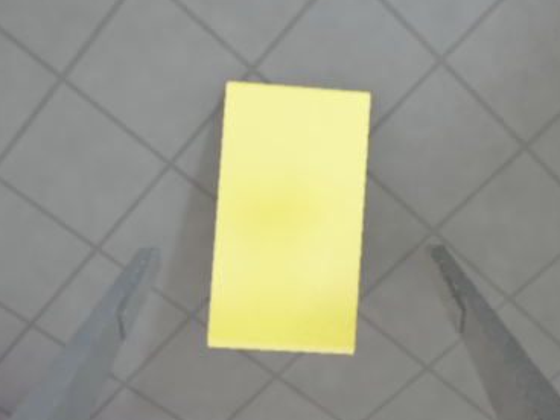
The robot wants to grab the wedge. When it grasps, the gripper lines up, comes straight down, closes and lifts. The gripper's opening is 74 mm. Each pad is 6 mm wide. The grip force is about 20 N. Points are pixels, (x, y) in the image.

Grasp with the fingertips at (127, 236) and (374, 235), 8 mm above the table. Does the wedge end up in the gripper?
Yes
